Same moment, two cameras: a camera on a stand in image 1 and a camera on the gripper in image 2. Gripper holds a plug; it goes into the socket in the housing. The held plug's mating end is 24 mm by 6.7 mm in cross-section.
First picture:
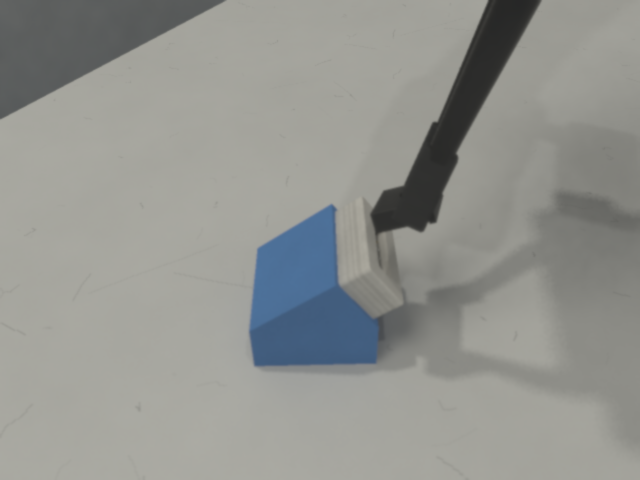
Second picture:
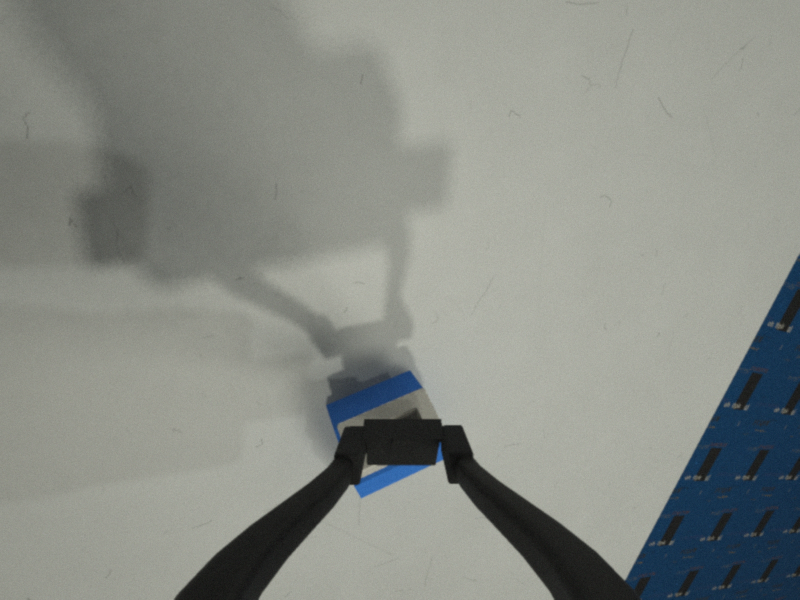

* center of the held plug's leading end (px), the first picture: (379, 211)

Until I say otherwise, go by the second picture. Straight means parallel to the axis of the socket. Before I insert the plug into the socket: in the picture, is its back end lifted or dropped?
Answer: Lifted
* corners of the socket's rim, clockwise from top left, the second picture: (357, 432), (416, 406), (424, 424), (364, 451)
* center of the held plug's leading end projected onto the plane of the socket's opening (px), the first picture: (360, 221)
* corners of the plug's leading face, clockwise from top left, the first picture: (382, 190), (388, 209), (375, 234), (369, 213)

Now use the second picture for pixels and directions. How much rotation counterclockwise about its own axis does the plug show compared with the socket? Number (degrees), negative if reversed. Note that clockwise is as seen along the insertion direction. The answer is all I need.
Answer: -23

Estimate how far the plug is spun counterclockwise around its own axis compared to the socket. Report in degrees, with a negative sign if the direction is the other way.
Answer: -23
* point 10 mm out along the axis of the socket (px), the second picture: (390, 421)
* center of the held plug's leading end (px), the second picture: (401, 456)
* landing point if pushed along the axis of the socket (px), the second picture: (401, 460)

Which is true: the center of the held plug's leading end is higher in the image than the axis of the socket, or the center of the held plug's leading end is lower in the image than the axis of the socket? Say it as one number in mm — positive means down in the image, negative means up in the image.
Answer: 11.7

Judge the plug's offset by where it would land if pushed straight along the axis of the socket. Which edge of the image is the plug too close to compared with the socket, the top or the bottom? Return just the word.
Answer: bottom
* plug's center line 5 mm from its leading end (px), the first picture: (394, 207)

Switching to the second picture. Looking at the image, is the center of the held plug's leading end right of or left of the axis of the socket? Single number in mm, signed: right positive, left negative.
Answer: 3.8

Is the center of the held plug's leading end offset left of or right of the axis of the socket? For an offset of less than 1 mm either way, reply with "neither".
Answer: right
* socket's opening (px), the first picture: (382, 247)
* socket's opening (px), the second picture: (391, 428)
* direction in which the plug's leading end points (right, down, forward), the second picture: [-0.03, 0.73, 0.68]

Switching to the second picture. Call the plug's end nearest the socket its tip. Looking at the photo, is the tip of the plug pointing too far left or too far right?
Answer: It's pointing too far left.
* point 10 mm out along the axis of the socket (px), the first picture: (408, 233)

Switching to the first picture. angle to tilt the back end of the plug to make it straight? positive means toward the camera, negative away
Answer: +2°

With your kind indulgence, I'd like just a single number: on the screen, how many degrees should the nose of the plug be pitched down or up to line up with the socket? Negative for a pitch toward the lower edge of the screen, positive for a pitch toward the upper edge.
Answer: -16°

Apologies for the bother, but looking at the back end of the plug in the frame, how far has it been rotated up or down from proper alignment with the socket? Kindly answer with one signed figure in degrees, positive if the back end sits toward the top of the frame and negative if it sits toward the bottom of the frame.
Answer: -16°
